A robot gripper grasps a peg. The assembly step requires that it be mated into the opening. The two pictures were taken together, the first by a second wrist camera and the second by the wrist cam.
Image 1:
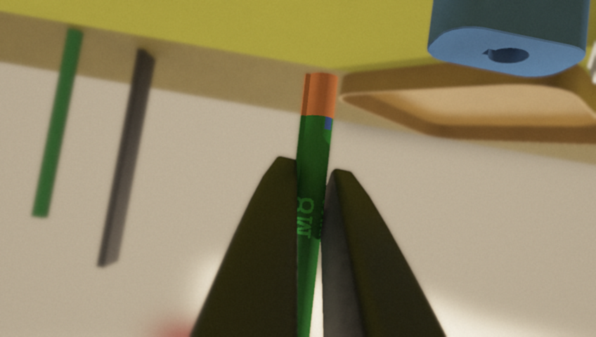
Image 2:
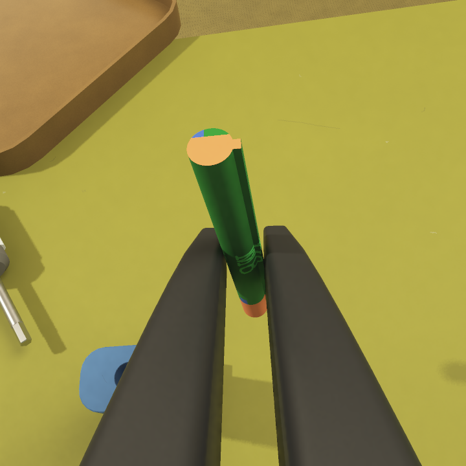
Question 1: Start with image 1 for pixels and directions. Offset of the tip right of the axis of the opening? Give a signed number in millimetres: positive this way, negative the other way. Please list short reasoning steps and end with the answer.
Tip at [323, 76], opening at [507, 56]
Gap along the axis ≈ 7.1 mm
Pushed straight in, it lands at [327, 51]
Its miss has a component of 178.6 px left
Scale that way ≈ 4.05 px/mm
Offset = 178.6 / 4.05 = 44.1 mm
Answer: -44.1
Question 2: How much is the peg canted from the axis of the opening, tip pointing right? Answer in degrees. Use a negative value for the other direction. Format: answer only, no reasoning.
-2
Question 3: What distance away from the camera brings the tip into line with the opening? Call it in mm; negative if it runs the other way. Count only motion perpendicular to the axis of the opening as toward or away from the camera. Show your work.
Image 1: tip at [323, 76], opening at [507, 56]
Image 2: tip at [255, 305], opening at [128, 376]
Let g be the gap along the axis, d the offset away from image 1's camera, and s the offset to the right in image 1
s ≈ -44.1 mm
In image 1 it looks 4.6 mm out along the axis: 0.92 g + 0.39 d + 0.08 s = 4.6
In image 2 it looks -34.2 mm across the axis (down is positive): -0.71 d + 0.7 s = -34.2
Solving: g = 6.8 mm, d = 4.7 mm
Answer: -4.7
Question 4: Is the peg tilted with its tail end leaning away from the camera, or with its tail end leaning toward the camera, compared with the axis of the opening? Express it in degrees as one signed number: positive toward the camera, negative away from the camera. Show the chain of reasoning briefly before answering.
If it were straight, the peg would be seen about 70° from end-on
It's seen about 74° from end-on
Its tail end leans 74 - 70 = 4° away from the camera, so its tip points toward the camera
Answer: -4
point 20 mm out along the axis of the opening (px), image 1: [499, 138]
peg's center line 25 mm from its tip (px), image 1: [313, 168]
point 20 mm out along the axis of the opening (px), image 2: [107, 366]
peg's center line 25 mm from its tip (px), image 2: [245, 272]
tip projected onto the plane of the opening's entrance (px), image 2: [256, 311]
